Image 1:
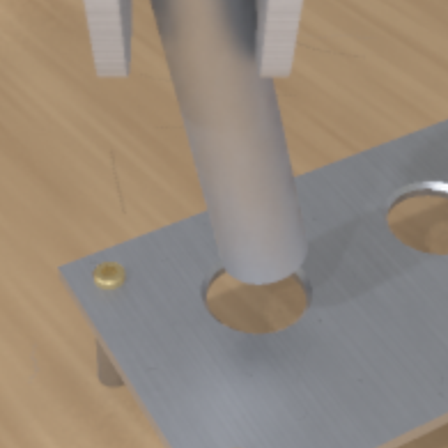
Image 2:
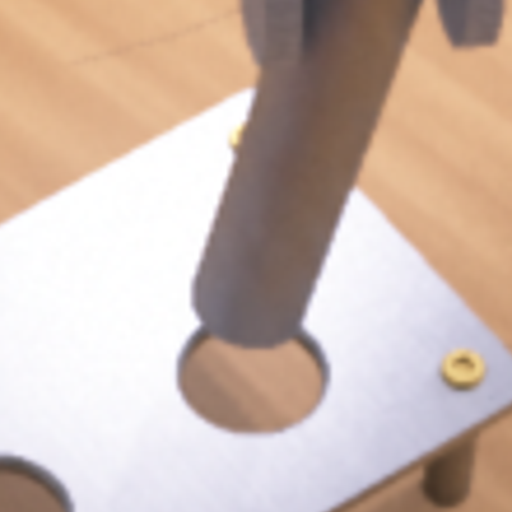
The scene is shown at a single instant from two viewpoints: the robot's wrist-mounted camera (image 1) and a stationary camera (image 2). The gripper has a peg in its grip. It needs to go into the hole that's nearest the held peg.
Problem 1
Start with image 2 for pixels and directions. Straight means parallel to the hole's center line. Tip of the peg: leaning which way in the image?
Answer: Left
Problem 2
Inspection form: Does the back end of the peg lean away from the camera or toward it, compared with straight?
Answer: The back end leans 4.9° away from the camera.
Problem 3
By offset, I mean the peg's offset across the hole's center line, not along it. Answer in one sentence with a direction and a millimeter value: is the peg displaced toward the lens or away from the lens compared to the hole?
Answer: It is displaced 1.4 mm away from the lens.
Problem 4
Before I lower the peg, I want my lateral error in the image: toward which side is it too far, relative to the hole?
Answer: The left.
